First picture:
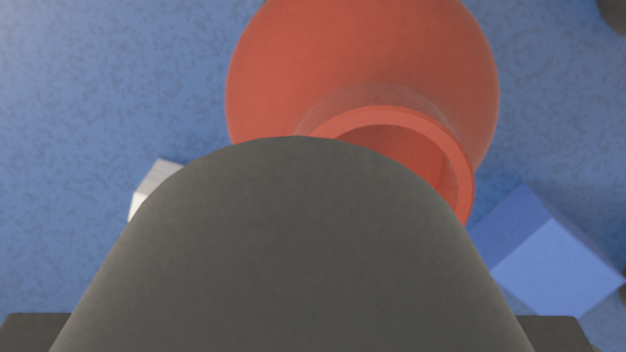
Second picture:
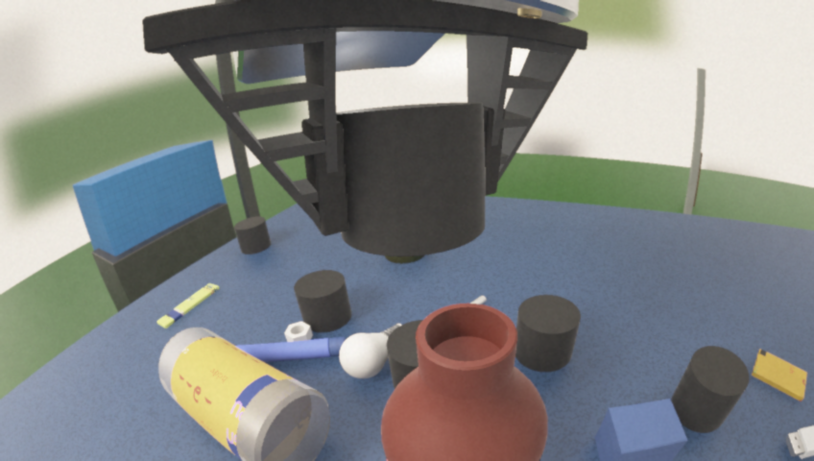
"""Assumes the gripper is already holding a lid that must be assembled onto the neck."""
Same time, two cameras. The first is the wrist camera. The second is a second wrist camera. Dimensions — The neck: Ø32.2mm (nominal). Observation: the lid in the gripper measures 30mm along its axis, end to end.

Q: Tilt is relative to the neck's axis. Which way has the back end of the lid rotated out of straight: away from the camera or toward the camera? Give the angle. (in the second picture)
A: Away from the camera, 3°
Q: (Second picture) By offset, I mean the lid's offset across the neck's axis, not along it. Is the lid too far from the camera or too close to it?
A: Too close to the camera, by 1.5 mm.
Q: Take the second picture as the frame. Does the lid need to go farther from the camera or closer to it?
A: Farther from the camera, by 1.5 mm.
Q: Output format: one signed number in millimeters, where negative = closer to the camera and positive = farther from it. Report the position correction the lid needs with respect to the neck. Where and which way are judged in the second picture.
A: 1.5
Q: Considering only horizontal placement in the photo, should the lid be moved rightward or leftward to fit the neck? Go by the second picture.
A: It should be moved rightward.
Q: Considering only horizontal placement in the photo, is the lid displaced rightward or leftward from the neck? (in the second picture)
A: It's displaced leftward.
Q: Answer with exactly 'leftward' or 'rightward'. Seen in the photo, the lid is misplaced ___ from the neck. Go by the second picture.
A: leftward
